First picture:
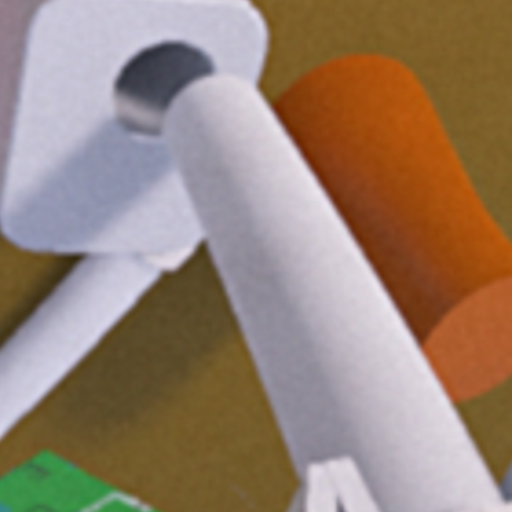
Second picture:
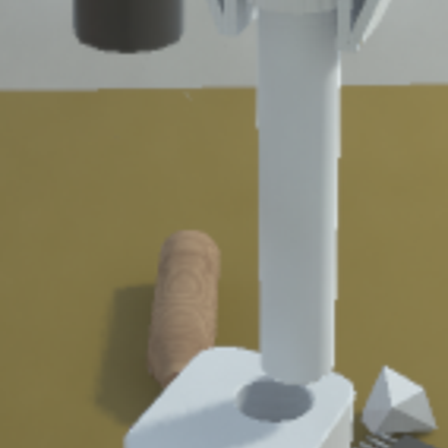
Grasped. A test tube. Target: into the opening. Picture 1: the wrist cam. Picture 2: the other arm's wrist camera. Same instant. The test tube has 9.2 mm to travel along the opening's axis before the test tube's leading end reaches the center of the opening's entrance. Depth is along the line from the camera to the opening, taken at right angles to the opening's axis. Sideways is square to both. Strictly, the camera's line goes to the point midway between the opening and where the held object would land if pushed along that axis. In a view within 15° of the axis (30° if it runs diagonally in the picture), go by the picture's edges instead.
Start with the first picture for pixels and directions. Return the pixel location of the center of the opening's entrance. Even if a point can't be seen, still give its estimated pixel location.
[164, 92]
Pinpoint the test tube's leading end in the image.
[212, 119]
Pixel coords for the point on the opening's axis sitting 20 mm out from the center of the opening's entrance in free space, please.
[201, 159]
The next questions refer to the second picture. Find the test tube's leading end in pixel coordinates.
[296, 367]
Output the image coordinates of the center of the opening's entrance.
[273, 398]
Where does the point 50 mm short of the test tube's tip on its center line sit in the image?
[298, 155]
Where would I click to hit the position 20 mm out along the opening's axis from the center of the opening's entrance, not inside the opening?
[276, 321]
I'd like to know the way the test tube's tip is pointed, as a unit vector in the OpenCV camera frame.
[0.02, 0.85, 0.53]
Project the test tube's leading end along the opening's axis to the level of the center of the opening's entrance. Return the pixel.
[295, 402]
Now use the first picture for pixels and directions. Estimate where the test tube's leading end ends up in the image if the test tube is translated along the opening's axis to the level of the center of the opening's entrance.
[194, 90]
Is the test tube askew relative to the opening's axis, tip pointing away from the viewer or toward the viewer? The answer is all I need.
away
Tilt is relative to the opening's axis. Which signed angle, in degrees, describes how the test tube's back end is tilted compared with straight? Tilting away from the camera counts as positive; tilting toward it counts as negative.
-2°
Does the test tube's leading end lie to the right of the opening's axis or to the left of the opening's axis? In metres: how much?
right, 0.0043 m
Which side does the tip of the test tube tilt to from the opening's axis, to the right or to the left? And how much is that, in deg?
right, 2°
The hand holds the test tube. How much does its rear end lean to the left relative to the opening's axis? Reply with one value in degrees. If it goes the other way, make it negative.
2
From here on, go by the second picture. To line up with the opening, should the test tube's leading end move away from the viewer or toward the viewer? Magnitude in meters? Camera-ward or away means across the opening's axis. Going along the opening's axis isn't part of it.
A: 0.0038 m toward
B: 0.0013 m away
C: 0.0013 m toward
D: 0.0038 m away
B
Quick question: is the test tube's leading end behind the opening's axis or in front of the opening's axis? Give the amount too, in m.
in front, 0.0013 m
